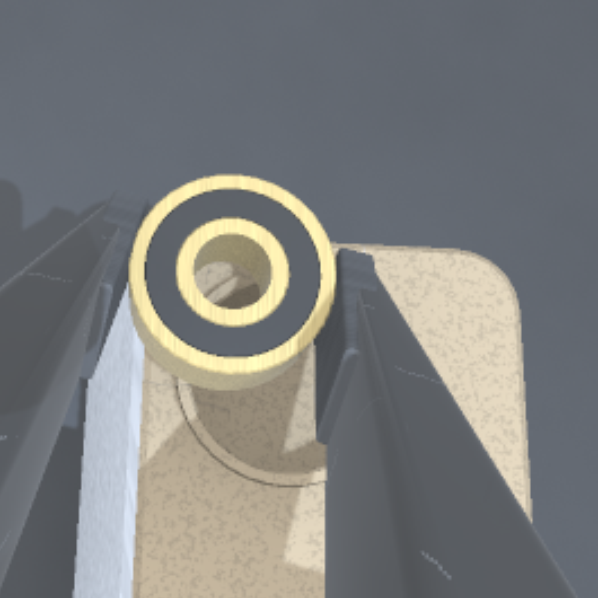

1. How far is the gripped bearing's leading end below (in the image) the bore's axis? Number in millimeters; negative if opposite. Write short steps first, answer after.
Leading end at [224, 295], bore at [287, 372]
Gap along the axis ≈ 2.0 mm
Pushed straight in, it lands at [223, 298]
Its miss has a component of 74.2 px toward the top of the picture
Scale that way ≈ 5.67 px/mm
Offset = 74.2 / 5.67 = 13.1 mm
Answer: -13.1
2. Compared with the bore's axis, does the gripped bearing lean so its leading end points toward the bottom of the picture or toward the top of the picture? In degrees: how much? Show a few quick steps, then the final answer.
Leading end at [224, 295]
10 mm back along its center line: [229, 280]
If it were straight, that would be at [228, 280]
The difference has a component of 0.3 px toward the bottom of the picture
At about 5.88 px/mm, that's 0.3 / 5.88 = 0.1 mm
Its back end leans asin(0.1 / 10) = 1° that way, so its leading end points toward the top of the picture
Answer: up, 1 degree
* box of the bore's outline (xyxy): [190, 279, 384, 471]
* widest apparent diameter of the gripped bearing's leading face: 191 px
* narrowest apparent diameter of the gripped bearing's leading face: 182 px
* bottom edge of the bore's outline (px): [292, 471]
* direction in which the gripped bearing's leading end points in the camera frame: [0.02, 0.30, 0.95]
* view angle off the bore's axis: 13 degrees
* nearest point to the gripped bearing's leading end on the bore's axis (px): [288, 370]
